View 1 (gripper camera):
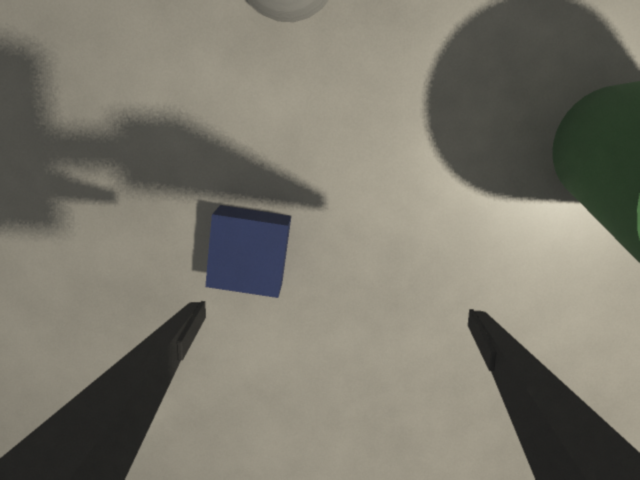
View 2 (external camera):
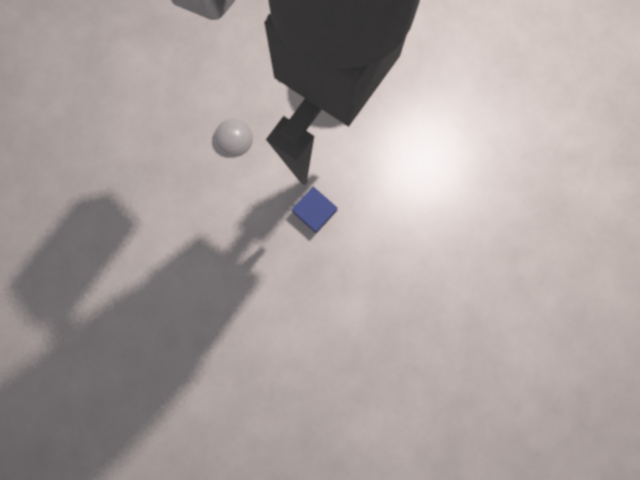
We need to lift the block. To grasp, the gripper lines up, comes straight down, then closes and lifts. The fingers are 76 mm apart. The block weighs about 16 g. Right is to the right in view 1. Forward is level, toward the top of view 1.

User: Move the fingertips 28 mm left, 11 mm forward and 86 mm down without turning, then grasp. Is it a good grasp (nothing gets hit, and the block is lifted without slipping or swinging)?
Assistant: No

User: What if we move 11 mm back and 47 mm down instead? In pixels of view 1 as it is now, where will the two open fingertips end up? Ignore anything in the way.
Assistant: (236, 285) and (439, 291)

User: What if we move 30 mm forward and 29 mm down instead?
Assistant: (221, 188) and (456, 194)

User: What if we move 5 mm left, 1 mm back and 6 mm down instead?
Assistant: (195, 302) and (447, 310)

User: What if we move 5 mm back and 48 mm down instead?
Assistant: (236, 268) and (439, 274)
